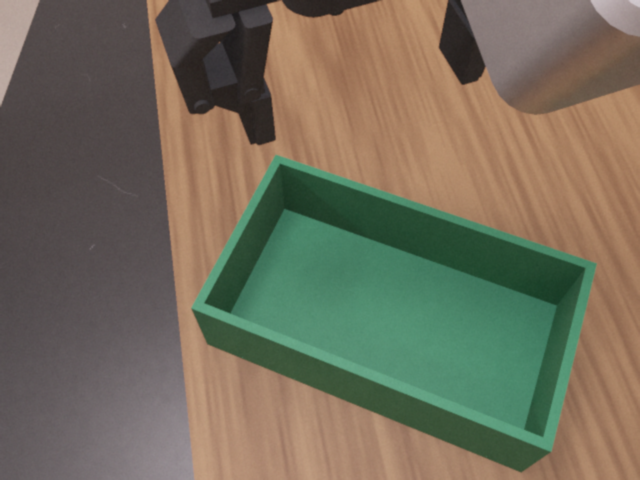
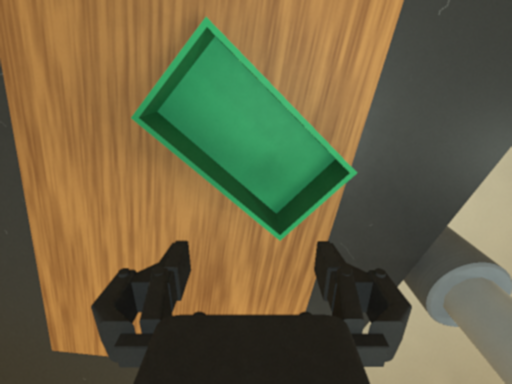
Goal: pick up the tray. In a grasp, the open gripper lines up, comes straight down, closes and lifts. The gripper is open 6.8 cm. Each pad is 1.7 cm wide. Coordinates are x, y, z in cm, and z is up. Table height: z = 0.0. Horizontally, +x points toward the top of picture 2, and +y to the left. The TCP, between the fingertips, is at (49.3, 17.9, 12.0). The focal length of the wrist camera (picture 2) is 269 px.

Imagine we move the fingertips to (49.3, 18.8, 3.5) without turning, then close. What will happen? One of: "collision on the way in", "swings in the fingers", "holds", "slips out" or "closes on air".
holds

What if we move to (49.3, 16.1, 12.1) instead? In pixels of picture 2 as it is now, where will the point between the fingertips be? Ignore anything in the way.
(286, 256)

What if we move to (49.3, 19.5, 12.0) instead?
(223, 256)

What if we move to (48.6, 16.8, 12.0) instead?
(271, 266)

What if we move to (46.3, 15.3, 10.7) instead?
(294, 282)
